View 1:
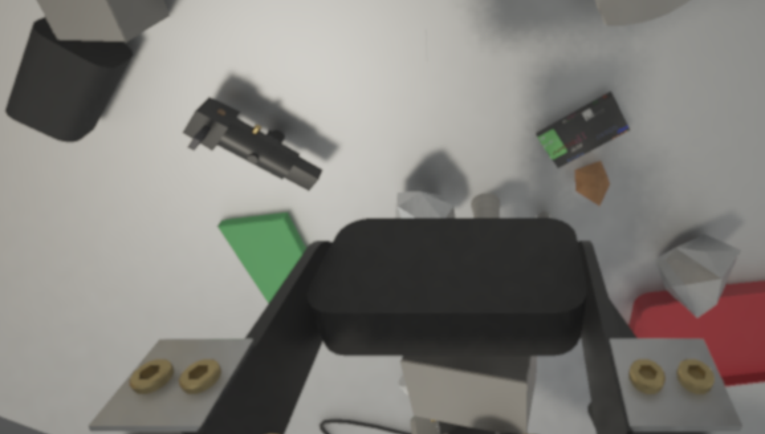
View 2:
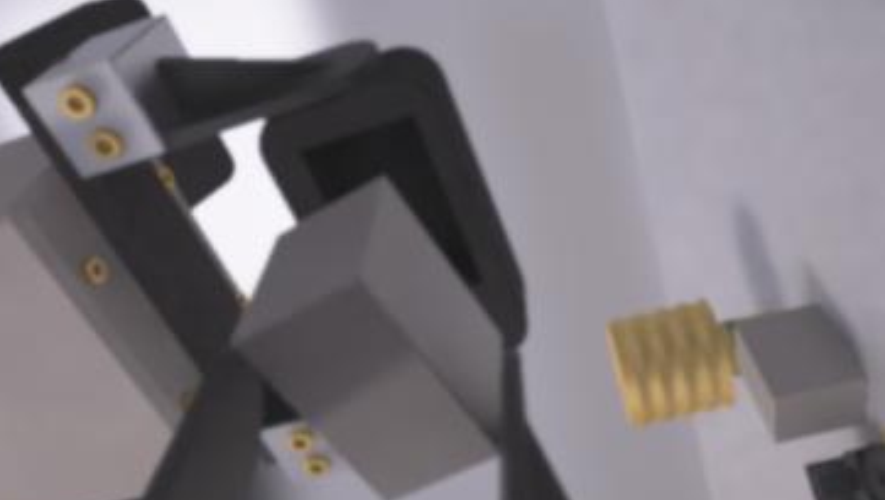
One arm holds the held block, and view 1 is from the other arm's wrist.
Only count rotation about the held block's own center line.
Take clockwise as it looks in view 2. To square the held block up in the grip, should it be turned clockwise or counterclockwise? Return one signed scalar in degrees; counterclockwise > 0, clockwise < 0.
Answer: -32
